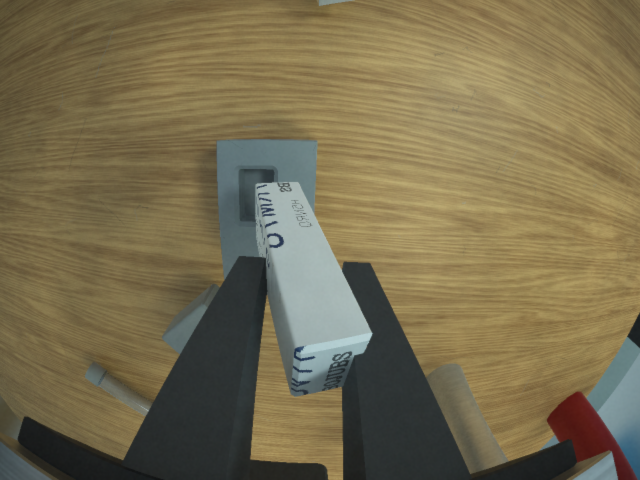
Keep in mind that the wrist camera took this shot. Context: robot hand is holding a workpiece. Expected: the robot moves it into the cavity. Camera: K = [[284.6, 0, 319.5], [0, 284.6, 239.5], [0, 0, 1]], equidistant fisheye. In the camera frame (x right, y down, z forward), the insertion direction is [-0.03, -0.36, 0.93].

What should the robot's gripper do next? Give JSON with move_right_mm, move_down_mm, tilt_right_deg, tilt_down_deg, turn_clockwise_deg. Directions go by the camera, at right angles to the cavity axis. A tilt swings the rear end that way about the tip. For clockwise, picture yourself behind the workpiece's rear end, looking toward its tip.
{"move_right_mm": -10.0, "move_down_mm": -0.5, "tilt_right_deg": -15, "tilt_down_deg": -18, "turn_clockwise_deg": -1}
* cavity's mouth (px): [255, 196]
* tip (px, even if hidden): [275, 209]
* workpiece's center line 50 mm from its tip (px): [320, 348]
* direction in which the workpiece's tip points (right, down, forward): [-0.28, -0.61, 0.74]
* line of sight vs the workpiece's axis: 33 degrees
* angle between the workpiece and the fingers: 16 degrees
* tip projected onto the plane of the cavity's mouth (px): [281, 197]
